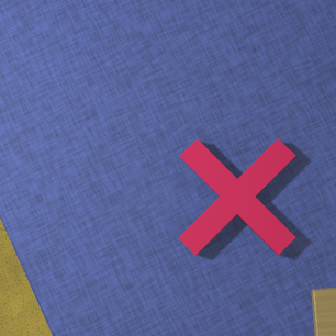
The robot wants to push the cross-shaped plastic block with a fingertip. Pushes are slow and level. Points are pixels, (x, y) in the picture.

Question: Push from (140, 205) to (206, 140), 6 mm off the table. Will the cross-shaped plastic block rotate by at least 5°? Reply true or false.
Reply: true
